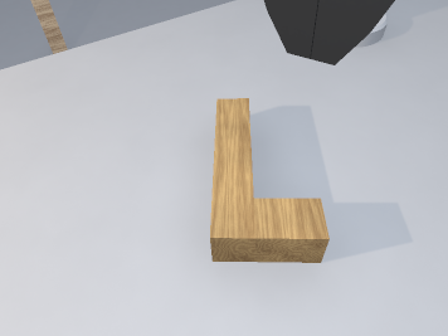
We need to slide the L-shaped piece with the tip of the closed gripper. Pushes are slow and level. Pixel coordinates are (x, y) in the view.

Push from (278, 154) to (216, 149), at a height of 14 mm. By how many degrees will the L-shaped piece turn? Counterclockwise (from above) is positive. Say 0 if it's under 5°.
33
